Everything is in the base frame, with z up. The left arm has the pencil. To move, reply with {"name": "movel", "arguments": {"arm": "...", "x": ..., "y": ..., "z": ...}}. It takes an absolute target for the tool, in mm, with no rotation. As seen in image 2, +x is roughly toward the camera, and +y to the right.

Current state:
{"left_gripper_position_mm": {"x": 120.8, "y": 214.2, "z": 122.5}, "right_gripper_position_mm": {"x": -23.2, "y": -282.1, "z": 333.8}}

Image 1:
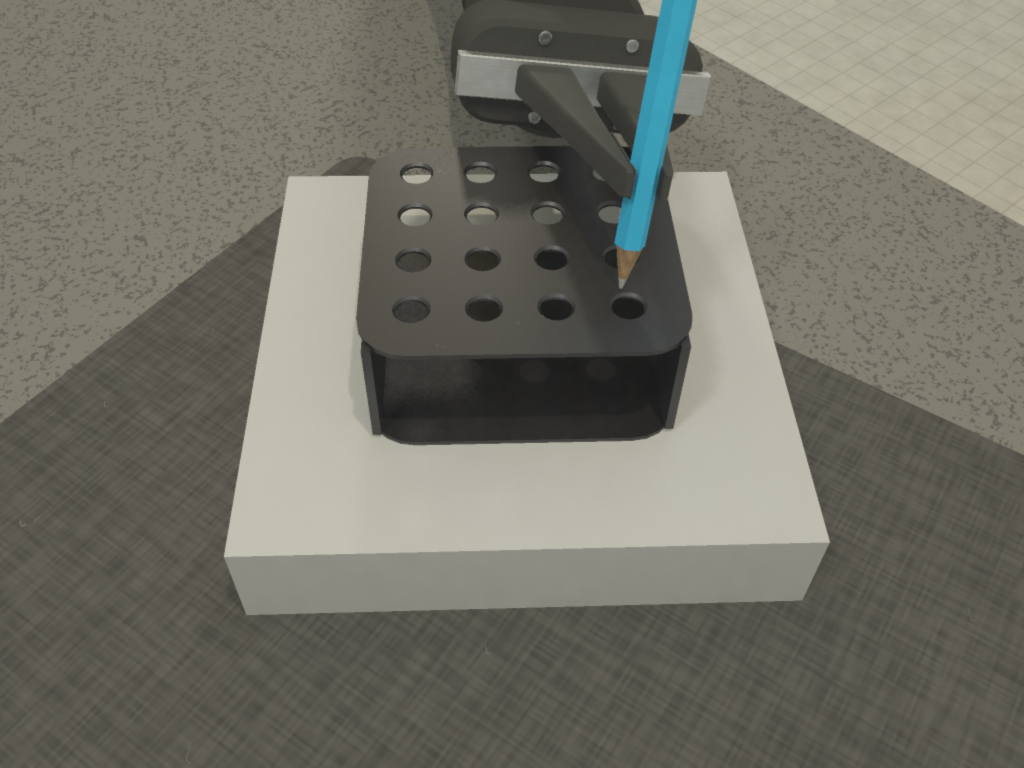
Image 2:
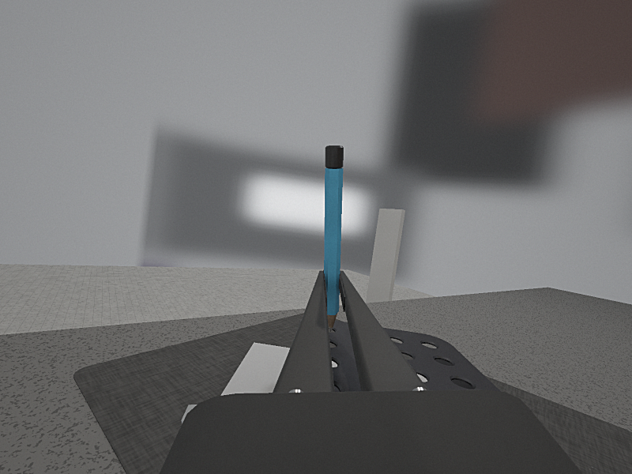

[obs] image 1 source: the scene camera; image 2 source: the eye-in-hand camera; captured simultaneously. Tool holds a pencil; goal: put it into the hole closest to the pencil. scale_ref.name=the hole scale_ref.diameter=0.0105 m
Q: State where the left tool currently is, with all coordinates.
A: {"x": 120.8, "y": 214.2, "z": 122.5}

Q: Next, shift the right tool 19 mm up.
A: {"name": "movel", "arguments": {"arm": "right", "x": -23.2, "y": -282.1, "z": 352.8}}
